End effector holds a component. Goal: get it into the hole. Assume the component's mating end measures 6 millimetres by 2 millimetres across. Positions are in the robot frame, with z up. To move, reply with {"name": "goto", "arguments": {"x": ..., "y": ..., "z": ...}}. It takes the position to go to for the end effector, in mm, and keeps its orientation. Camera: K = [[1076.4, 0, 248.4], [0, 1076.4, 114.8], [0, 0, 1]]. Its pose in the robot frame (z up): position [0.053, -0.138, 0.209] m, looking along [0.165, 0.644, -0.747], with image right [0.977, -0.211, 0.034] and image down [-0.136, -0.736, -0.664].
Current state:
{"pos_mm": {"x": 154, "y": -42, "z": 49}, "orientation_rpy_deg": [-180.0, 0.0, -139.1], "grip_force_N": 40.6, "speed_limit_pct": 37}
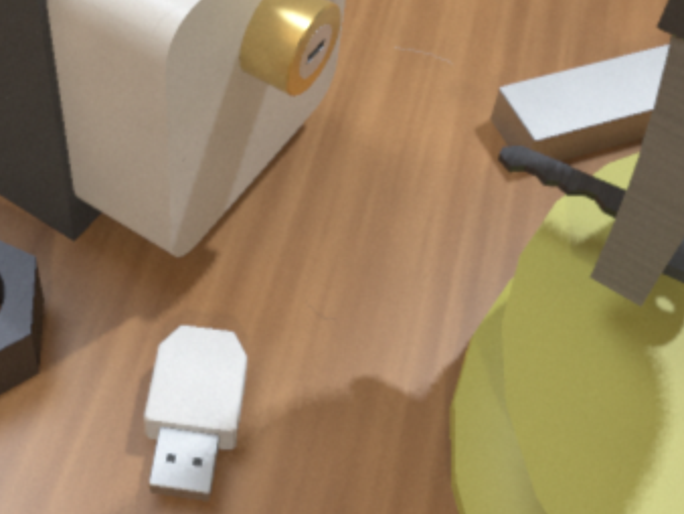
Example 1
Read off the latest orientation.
[-180.0, 0.0, -139.1]
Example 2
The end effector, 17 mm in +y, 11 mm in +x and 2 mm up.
{"name": "goto", "arguments": {"x": 165, "y": -25, "z": 51}}
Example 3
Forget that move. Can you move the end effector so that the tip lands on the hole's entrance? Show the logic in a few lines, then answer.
Now at {"x": 154, "y": -42, "z": 49}
Move by {"x": -29, "y": 30, "z": 3}
x: 154 - 29 = 125
y: -42 + 30 = -12
z: 49 + 3 = 52
So: {"name": "goto", "arguments": {"x": 125, "y": -12, "z": 52}}
